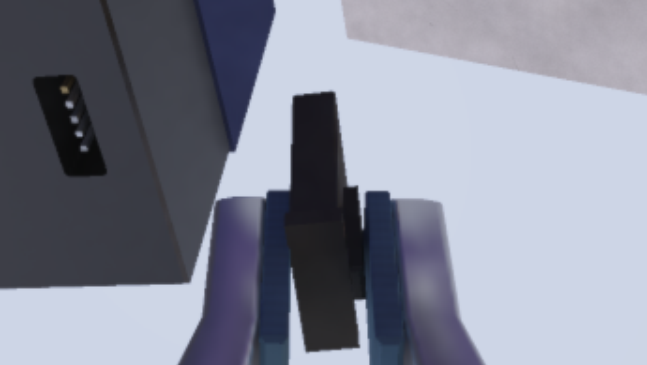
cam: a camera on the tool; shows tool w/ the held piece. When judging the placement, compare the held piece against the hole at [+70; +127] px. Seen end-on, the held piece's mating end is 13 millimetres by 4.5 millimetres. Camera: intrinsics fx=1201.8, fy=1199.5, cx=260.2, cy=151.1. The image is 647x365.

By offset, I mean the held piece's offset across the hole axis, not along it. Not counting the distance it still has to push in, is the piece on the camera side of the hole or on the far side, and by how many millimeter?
On the camera side, 9.6 mm.
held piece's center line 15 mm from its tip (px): (322, 228)

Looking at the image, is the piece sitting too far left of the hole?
No

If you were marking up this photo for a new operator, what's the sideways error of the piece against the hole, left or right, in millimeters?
Right, 26.0 mm

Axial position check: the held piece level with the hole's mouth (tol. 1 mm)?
yes
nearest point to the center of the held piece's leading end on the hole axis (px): (68, 132)
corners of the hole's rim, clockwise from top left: (30, 77), (75, 74), (108, 175), (65, 177)
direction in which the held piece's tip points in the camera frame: [0.03, -0.54, 0.84]

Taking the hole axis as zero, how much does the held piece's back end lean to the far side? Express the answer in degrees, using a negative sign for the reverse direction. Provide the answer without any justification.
-6.7

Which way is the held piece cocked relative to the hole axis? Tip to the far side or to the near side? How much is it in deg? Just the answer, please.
6.7° to the far side

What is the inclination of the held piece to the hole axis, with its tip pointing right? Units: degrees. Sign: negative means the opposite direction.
-5.3
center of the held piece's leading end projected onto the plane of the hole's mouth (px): (321, 139)
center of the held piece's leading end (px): (320, 144)

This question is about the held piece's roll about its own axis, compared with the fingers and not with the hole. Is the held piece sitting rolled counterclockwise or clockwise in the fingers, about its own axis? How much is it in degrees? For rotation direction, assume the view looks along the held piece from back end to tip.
7.8° counterclockwise
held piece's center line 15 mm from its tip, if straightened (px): (302, 238)

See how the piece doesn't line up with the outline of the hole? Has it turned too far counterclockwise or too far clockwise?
clockwise

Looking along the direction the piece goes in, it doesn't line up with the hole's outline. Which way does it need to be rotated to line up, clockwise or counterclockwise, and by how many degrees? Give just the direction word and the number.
counterclockwise 1.8
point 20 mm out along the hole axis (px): (12, 248)
